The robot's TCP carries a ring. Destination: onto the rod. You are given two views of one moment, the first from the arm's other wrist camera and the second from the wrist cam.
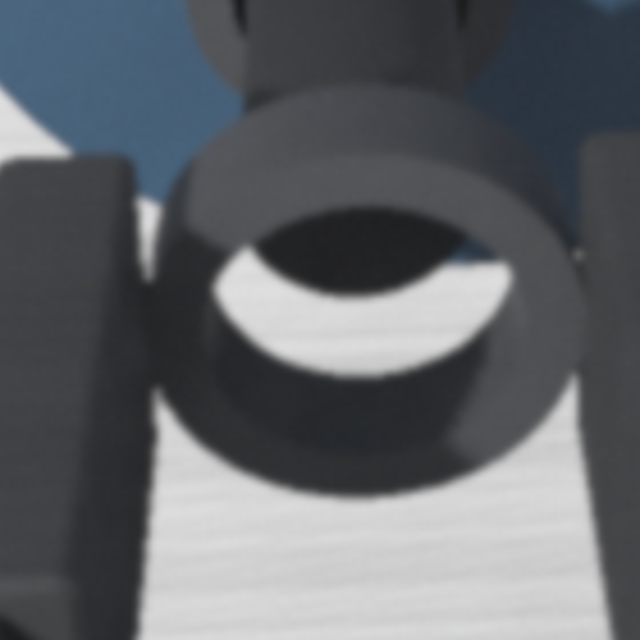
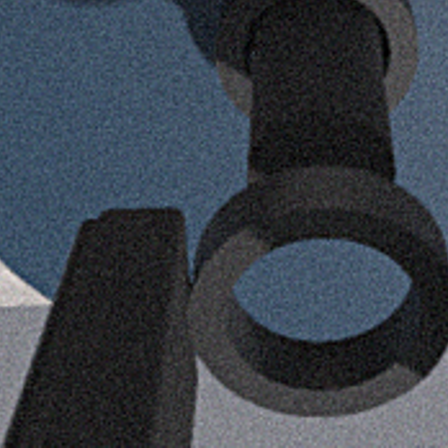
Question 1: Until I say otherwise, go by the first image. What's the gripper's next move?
Move the ring 0.005 m farther from the camera. Then slide it straight on.
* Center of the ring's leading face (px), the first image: [362, 255]
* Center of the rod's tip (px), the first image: [356, 205]
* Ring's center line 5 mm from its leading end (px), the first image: [364, 311]
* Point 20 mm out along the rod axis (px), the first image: [362, 425]
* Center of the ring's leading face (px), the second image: [321, 269]
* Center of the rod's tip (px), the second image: [321, 174]
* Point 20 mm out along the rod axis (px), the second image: [325, 302]
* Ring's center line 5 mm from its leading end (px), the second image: [322, 303]
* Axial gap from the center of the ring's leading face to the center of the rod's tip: 0.010 m
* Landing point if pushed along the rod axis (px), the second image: [319, 207]
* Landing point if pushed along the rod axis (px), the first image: [359, 153]
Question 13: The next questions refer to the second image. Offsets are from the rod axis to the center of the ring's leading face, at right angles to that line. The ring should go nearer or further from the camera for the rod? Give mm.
Nearer, 5 mm.
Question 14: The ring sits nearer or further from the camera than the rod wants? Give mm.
Further, 5 mm.
